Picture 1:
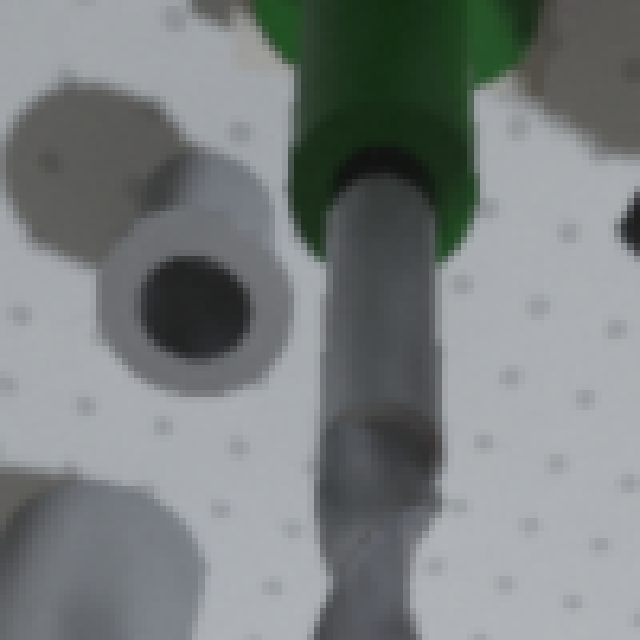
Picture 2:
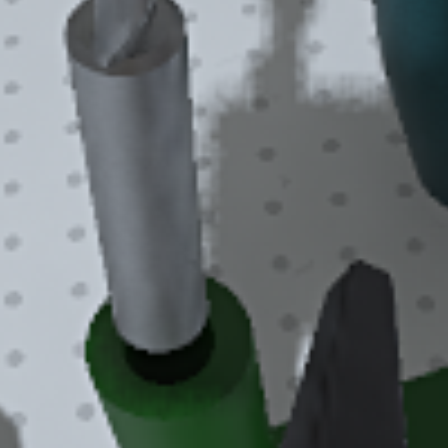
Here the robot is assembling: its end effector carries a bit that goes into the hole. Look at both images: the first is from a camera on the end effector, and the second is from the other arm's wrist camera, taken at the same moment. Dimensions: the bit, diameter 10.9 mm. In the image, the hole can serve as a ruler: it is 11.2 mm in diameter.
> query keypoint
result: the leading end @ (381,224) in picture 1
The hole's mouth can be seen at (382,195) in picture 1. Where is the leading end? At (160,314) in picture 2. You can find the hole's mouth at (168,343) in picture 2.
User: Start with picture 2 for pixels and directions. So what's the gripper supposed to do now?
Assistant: Tilt the bit's rear end 4° left, pivoting on its leading end. Then push it straight in.
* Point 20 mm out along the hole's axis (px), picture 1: (381,290)
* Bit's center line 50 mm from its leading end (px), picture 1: (380,467)
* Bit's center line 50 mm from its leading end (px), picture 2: (124,18)
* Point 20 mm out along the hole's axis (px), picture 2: (143,253)
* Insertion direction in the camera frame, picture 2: [-0.02, 0.52, 0.85]
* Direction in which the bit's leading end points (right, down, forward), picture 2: [-0.09, 0.55, 0.83]
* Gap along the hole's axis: 7 mm
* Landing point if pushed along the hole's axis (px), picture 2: (168,342)
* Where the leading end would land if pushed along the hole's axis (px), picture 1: (382,194)
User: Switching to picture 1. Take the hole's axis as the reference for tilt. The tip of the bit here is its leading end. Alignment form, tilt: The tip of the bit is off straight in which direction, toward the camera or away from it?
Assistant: The tip is off straight by 4° away from the camera.
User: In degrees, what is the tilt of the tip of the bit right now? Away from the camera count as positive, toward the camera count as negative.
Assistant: +4°
